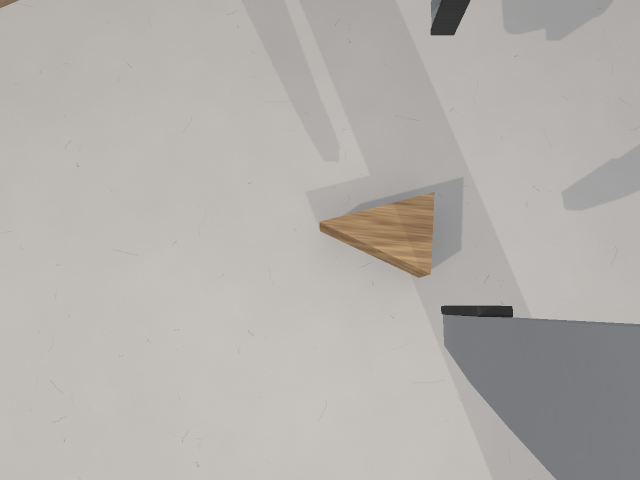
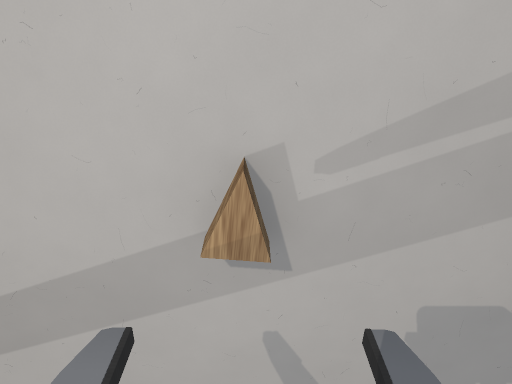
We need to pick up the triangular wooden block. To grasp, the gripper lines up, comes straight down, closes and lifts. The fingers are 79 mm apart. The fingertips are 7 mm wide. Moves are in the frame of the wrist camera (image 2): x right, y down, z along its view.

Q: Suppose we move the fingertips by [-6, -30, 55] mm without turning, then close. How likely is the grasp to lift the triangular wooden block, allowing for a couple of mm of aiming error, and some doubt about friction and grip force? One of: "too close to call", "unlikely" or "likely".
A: too close to call
